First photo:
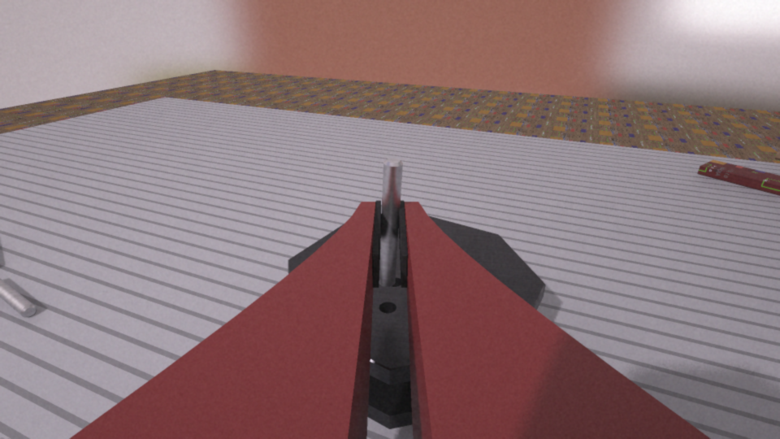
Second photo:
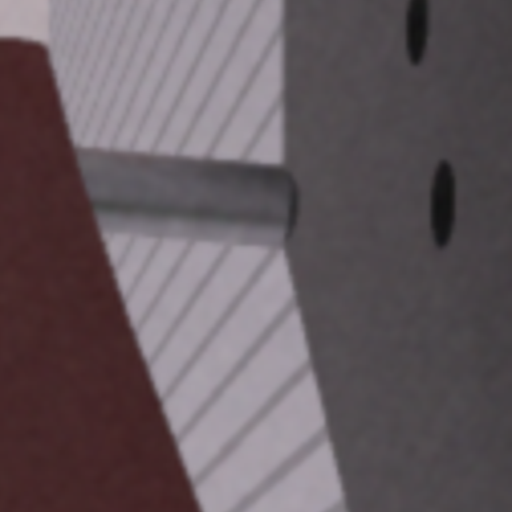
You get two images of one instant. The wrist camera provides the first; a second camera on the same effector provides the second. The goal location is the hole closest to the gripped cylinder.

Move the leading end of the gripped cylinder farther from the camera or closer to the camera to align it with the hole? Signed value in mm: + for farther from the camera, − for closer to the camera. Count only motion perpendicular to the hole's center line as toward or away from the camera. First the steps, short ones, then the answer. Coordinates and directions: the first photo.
The first photo: leading end at (386, 283), hole at (387, 307)
The second photo: leading end at (291, 207), hole at (442, 204)
Let g be the gap along the axis, d the offset away from the first photo's camera, and s the offset to the right in the first photo
s ≈ -0.3 mm
In the first photo it looks 7.2 mm out along the axis: 0.78 g + 0.63 d = 7.2
In the second photo it looks 0.8 mm across the axis (down is positive): -0.74 d - 0.67 s = 0.8
Solving: g = 9.9 mm, d = -0.8 mm
Answer: 0.8
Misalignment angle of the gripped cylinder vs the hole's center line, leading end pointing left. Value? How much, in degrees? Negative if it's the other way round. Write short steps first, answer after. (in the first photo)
Leading end at (386, 283)
30 mm back along its center line: (391, 195)
If it were straight, that would be at (386, 195)
The difference has a component of 5.2 px right
At about 3.59 px/mm, that's 5.2 / 3.59 = 1.4 mm
Its rear end leans asin(1.4 / 30) = 3° that way, so its leading end points left
Answer: 3
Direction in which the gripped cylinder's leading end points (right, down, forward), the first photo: [-0.05, 0.89, 0.46]
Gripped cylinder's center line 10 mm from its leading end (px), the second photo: (136, 193)
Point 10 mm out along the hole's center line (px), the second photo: (288, 195)
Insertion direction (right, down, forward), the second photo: [0.99, 0.06, 0.08]
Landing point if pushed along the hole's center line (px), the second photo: (443, 216)
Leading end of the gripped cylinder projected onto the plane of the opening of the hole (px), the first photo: (386, 309)
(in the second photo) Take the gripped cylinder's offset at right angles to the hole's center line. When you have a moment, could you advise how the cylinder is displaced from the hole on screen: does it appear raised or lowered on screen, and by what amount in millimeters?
Lowered, 0.8 mm
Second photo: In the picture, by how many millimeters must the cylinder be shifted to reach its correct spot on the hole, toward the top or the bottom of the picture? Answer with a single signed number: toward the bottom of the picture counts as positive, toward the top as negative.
-0.8 mm
